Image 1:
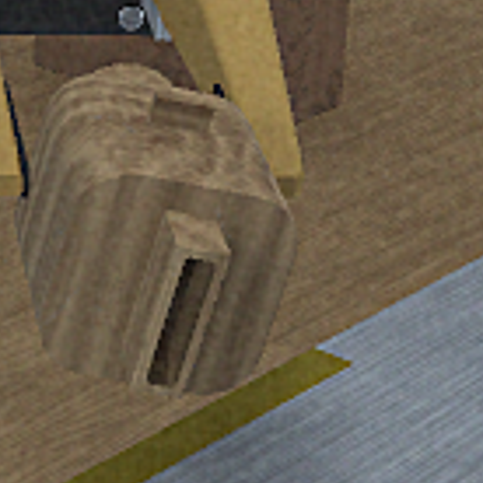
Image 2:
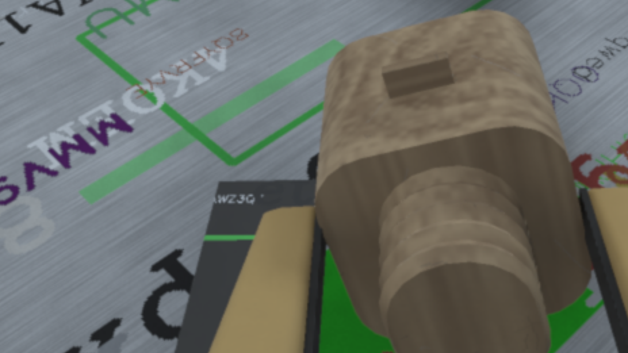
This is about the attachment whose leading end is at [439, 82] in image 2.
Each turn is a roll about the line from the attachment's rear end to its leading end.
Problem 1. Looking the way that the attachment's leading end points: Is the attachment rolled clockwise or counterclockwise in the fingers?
counterclockwise
